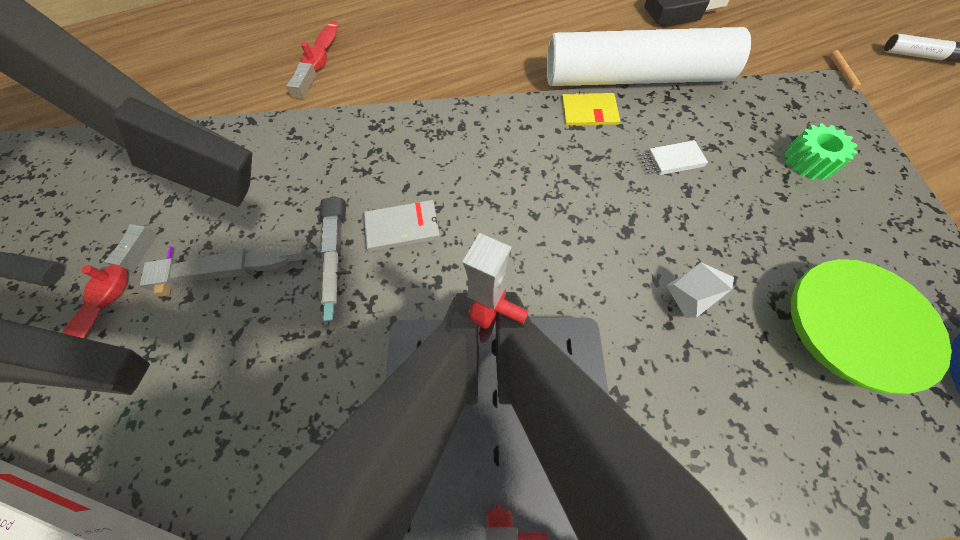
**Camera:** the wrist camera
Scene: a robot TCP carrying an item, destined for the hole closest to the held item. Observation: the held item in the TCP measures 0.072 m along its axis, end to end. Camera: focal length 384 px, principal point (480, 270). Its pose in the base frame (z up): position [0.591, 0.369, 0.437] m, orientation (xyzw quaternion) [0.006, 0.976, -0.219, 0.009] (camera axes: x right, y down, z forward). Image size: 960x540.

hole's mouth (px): (493, 347)
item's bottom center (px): (487, 337)
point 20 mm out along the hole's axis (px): (494, 334)
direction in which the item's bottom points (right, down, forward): [0.02, 0.43, 0.90]
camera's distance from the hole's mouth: 16.6 cm
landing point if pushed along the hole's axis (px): (487, 344)
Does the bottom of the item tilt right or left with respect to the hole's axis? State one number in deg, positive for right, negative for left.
0
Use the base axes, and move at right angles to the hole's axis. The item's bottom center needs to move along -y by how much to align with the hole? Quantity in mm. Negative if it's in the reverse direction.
-1
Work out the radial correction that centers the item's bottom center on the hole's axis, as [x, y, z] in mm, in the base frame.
[-2.4, 1.4, 0.0]
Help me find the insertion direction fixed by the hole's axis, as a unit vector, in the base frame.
[0.00, 0.00, -1.00]
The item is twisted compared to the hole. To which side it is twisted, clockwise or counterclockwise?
Clockwise
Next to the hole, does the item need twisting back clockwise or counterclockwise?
counterclockwise
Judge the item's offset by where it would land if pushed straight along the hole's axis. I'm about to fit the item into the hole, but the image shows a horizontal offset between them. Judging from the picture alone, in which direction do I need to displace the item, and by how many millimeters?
Right, 2 mm.
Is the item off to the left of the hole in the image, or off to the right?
It's off to the left.
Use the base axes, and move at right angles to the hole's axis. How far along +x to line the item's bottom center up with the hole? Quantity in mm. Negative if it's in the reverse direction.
-2
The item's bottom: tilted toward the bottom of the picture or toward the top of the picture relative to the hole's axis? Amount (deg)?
0°
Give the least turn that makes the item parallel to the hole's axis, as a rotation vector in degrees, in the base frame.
[0, 0, 0]
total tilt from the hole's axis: 0°
